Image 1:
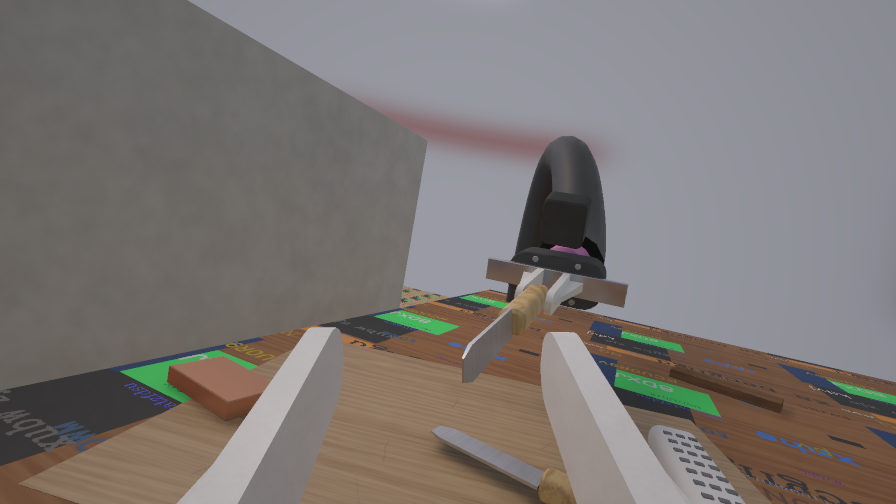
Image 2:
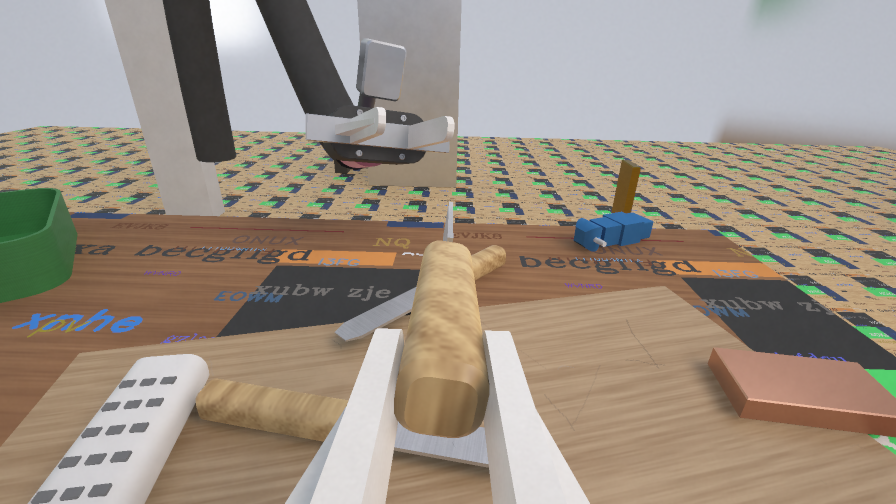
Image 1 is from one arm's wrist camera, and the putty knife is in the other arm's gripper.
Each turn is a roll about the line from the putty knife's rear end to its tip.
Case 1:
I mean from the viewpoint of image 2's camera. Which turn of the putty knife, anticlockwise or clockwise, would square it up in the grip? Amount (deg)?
8° anticlockwise

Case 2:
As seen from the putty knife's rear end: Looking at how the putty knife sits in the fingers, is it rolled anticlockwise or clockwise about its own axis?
Clockwise

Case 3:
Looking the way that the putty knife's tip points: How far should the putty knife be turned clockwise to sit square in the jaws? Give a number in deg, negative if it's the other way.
-8

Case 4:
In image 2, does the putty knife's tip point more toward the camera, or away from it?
Away
